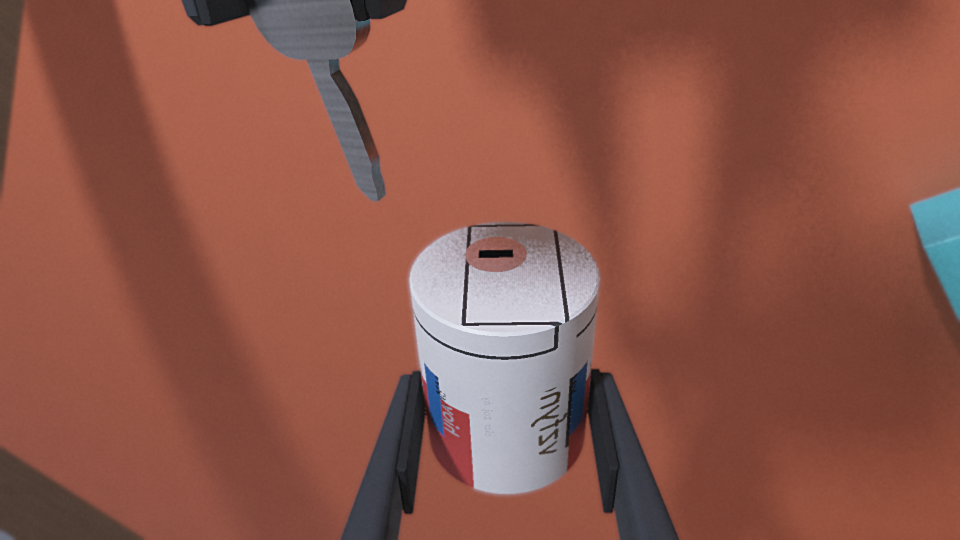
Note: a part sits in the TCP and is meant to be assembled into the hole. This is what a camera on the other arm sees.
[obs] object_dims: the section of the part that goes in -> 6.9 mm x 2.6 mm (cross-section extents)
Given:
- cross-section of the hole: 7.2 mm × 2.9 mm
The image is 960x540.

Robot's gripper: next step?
Swing the part's back end 12 deg right, pivoting on its tip. Turn it 33 deg counterclockwise, as seen from its back end. Shift the part 23 mm right and 6 mm closer to the camera. Then guide it straight in.
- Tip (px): (378, 197)
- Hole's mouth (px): (495, 254)
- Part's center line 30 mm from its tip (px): (322, 52)
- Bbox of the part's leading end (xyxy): [370, 193, 386, 201]
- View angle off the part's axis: 64 deg
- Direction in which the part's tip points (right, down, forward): [0.23, 0.78, 0.58]
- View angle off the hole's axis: 55 deg
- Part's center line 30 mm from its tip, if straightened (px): (356, 47)
